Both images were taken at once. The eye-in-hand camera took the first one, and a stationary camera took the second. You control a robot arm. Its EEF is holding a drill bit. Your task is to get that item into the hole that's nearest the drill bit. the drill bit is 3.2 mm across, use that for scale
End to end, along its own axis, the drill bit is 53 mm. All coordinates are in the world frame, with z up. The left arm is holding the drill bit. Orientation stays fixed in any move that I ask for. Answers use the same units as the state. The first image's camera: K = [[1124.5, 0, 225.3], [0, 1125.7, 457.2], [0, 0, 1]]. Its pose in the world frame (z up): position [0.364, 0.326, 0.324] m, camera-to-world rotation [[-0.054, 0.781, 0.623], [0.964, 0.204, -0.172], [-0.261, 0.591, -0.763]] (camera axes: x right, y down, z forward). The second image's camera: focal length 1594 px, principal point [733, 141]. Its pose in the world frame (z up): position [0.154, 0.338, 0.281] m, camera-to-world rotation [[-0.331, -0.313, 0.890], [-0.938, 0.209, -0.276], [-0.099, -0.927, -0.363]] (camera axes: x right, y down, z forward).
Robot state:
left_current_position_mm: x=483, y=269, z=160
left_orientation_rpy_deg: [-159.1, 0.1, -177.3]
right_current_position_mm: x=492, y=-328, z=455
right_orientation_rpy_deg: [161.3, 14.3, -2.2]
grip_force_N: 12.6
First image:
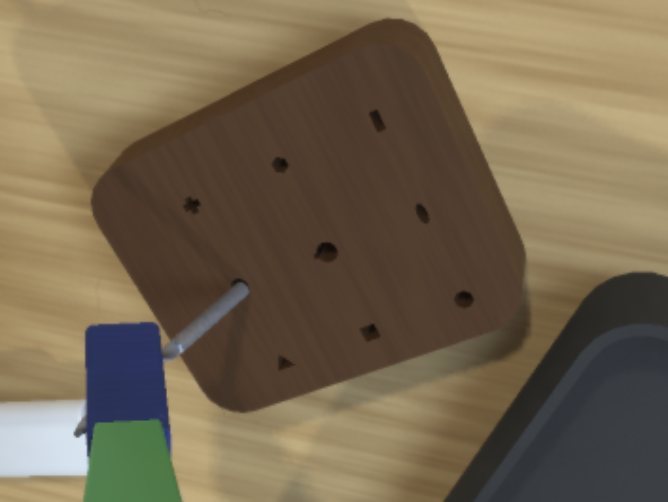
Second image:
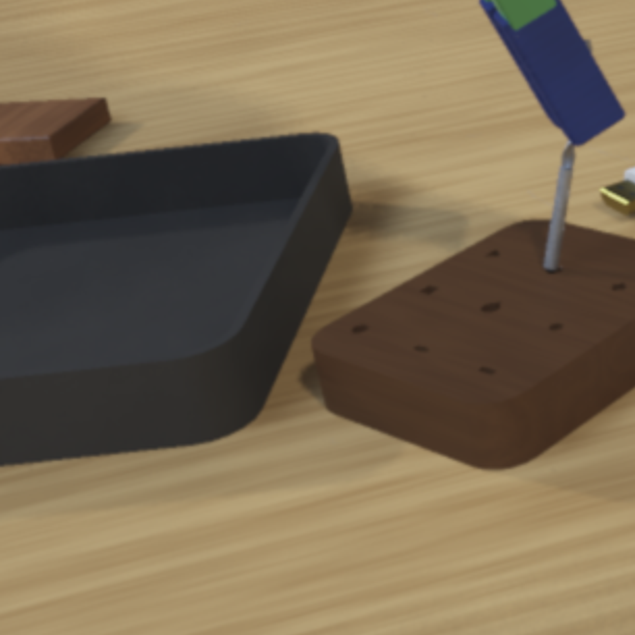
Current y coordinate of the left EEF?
269

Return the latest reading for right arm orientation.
[161.3, 14.3, -2.2]

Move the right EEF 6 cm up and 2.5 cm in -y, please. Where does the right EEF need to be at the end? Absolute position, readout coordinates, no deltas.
x=492, y=-353, z=515
